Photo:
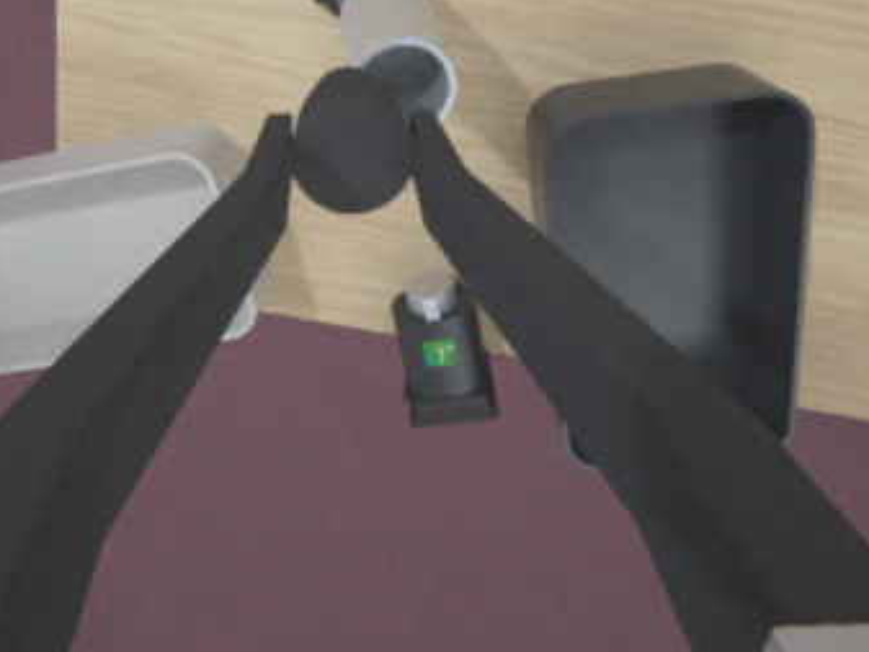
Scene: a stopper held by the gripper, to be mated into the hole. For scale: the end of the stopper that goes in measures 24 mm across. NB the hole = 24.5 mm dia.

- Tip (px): (347, 100)
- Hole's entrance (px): (404, 89)
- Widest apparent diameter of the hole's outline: 92 px
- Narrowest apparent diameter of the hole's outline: 85 px
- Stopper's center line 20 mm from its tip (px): (349, 125)
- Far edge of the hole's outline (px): (409, 130)
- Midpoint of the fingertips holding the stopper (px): (351, 139)
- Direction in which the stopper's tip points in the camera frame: [-0.05, -0.37, 0.93]
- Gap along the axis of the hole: 7.8 mm
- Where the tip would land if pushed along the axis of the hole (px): (346, 90)
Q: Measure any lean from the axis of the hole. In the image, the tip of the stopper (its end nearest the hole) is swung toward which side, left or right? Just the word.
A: left
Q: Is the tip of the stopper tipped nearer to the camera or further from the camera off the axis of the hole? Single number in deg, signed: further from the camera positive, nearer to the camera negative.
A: 3
